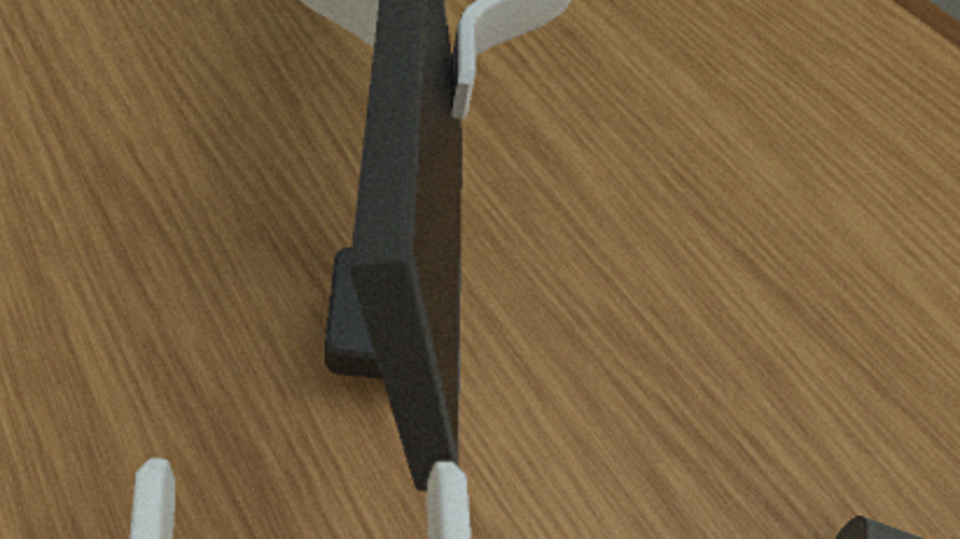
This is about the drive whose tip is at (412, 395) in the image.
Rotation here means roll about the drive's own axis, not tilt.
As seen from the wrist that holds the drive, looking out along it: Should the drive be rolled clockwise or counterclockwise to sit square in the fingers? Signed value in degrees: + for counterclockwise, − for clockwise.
17
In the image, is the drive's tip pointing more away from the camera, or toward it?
Toward
